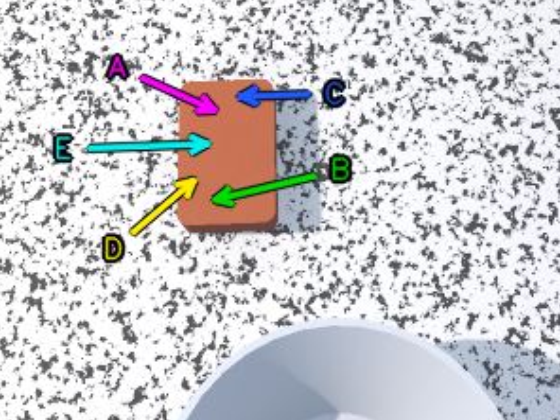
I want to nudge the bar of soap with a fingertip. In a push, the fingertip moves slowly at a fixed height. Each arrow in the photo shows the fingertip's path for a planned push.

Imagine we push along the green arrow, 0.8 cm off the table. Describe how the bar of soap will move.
It slides, and turns clockwise by about 40° (seen from above).
